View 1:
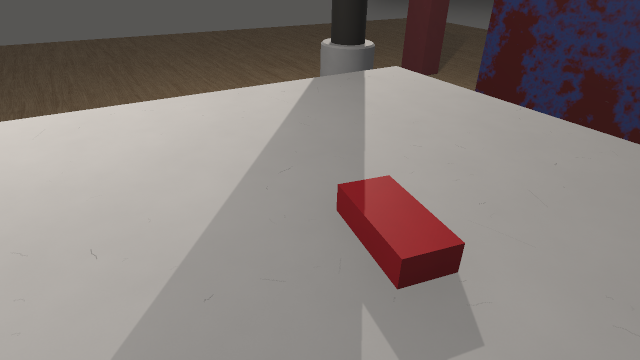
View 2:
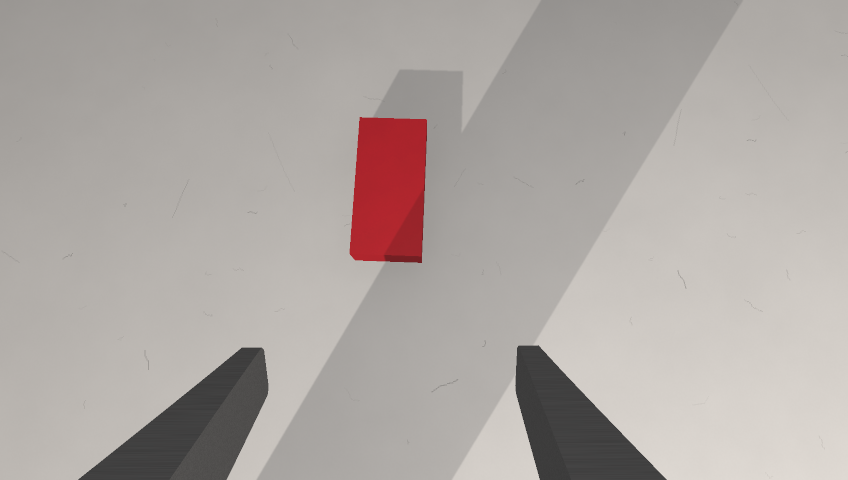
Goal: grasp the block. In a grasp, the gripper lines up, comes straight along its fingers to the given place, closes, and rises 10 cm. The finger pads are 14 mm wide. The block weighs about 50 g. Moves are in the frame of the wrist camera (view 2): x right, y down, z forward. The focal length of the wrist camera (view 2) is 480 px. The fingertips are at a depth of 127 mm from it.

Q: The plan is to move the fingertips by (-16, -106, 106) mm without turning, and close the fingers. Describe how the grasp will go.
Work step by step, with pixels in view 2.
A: Open fingertips: (304, 91) and (440, 90)
Their height above the table: 51 mm
Way in: clear.
Between the pads: nothing. They close 57 mm to the side of it.
Answer: The fingers miss it, and close on air.

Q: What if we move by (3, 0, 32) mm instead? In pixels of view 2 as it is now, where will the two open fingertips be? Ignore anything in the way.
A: (307, 342) and (506, 341)

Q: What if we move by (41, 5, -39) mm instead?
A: (420, 449) and (781, 447)

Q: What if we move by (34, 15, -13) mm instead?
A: (393, 444) and (671, 442)

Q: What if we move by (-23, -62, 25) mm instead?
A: (219, 151) and (427, 149)

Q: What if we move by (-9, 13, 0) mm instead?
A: (231, 418) and (480, 416)

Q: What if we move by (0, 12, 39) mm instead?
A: (303, 374) and (494, 373)

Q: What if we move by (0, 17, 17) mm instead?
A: (285, 410) and (505, 408)
